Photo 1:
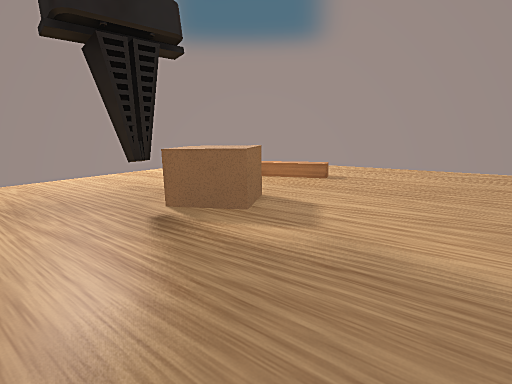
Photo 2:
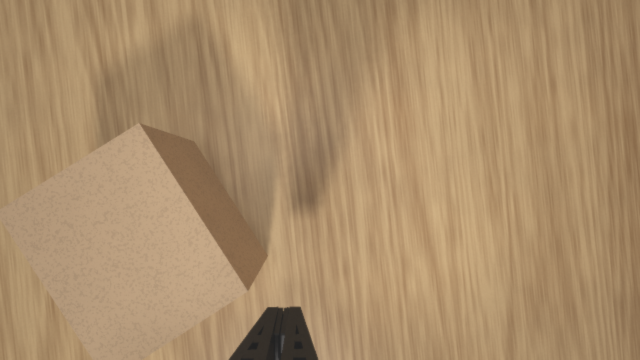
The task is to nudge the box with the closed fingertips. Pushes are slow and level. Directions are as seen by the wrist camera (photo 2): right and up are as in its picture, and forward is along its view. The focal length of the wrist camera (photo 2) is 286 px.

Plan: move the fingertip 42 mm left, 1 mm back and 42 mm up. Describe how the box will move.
It slides, and turns counterclockwise by about 35° (seen from above).

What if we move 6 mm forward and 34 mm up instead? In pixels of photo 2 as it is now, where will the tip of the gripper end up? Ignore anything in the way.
(286, 226)
